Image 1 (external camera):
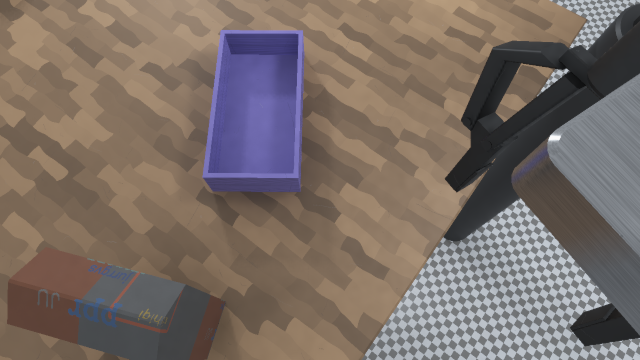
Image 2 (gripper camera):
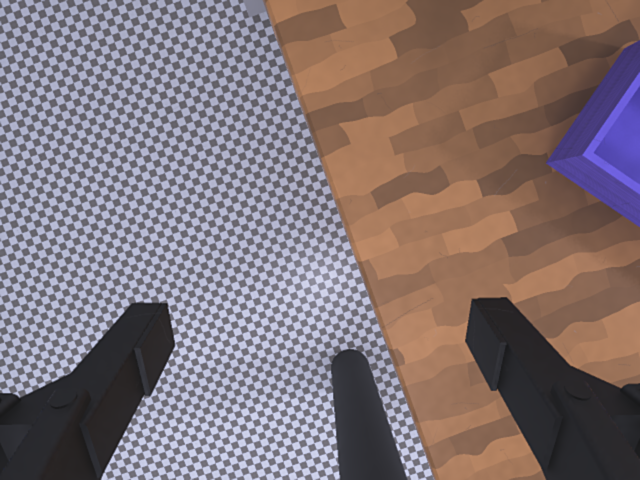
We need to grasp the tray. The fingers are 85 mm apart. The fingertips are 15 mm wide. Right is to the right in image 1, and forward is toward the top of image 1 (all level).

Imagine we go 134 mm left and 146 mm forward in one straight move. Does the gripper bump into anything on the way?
No
